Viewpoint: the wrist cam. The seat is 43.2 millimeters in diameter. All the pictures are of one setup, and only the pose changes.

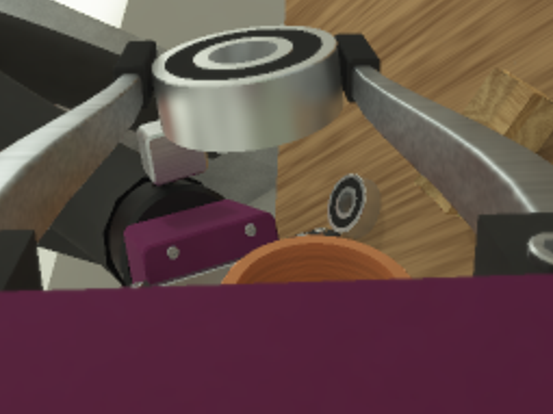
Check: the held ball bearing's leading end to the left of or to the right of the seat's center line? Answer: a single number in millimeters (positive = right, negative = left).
-13.0
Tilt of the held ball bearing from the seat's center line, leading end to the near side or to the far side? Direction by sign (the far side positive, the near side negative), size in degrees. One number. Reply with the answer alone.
-1
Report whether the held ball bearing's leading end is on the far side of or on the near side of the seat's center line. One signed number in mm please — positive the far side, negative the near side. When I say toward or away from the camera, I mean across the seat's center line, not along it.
-0.9
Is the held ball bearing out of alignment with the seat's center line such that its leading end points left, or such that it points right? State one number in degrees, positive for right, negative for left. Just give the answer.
4
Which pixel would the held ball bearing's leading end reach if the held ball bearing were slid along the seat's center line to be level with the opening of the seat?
[265, 298]

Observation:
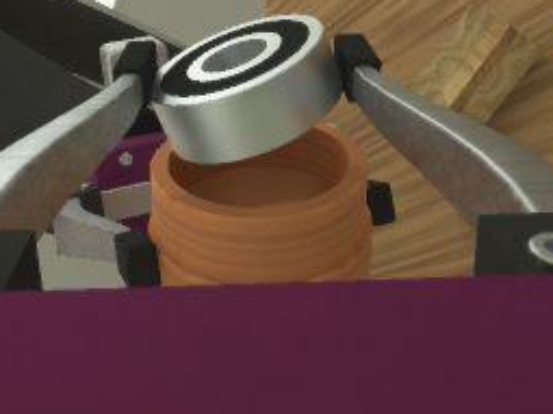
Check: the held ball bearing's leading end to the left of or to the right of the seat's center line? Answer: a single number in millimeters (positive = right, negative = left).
-0.3
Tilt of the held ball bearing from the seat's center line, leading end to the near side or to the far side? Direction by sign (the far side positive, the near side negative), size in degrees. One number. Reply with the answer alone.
2
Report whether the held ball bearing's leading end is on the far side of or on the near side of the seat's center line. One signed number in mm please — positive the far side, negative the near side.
0.0
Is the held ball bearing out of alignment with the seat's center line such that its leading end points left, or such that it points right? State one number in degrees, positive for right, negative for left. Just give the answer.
19
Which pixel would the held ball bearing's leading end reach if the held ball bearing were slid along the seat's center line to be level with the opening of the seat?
[256, 157]

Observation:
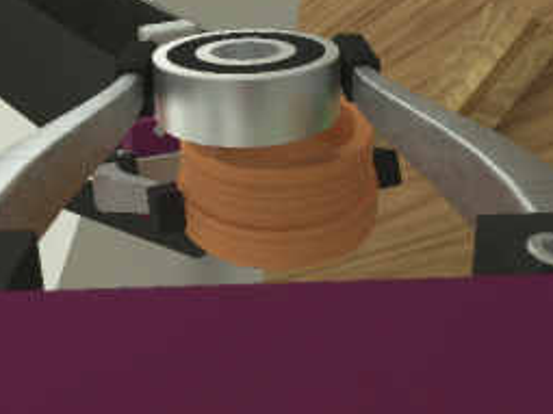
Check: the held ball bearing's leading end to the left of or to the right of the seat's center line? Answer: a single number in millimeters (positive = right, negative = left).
-6.8
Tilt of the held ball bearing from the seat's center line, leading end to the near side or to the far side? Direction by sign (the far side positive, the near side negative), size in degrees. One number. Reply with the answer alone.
-4
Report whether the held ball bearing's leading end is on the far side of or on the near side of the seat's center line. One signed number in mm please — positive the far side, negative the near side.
-19.1
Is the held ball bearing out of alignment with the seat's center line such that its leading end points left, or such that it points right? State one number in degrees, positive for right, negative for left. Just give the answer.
0
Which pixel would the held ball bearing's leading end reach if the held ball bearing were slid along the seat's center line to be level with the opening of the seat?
[249, 156]

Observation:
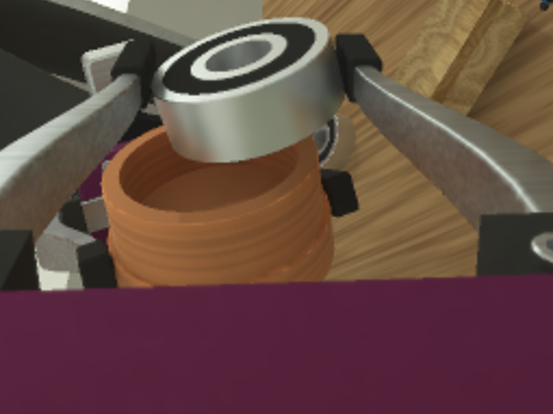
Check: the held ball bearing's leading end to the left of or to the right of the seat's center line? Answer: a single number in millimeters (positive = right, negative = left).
12.5
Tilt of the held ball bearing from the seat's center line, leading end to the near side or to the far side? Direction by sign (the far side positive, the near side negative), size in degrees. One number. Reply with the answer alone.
1
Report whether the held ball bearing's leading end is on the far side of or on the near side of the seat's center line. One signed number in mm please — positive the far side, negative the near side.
0.6
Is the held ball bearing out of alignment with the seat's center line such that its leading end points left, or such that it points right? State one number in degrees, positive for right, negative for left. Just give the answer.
10
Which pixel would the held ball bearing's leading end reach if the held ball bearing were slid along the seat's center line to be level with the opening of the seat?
[261, 149]

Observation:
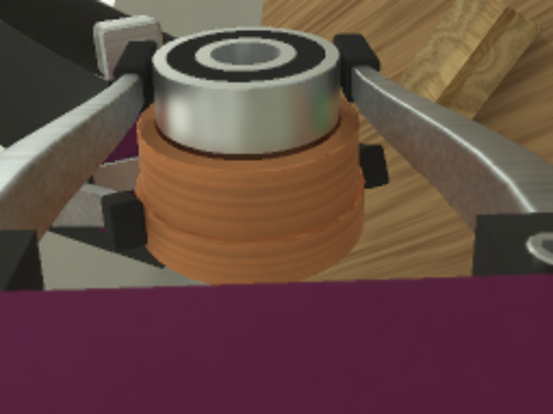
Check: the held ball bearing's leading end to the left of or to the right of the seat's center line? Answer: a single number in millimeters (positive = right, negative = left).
0.0
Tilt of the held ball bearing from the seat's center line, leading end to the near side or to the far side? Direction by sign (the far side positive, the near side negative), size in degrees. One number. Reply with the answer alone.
0
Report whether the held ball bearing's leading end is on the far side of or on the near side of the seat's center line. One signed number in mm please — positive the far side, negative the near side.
0.0
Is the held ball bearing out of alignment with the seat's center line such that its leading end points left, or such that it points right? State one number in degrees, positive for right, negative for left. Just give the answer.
0
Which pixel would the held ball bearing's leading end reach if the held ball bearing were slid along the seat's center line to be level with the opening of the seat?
[247, 115]

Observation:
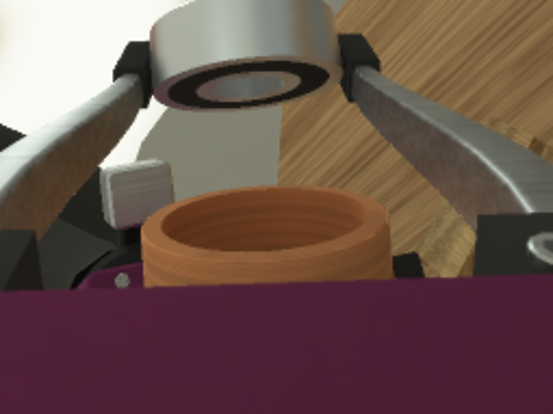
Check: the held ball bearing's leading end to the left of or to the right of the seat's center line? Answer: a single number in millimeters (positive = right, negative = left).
-1.3
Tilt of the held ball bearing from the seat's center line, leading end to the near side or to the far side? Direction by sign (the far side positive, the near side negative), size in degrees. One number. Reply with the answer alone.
-21
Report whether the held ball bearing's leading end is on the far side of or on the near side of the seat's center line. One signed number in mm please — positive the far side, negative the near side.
7.2
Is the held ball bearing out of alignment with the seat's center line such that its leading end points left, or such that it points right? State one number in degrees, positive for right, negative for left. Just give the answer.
3
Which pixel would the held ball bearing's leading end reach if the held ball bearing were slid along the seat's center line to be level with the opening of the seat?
[257, 206]
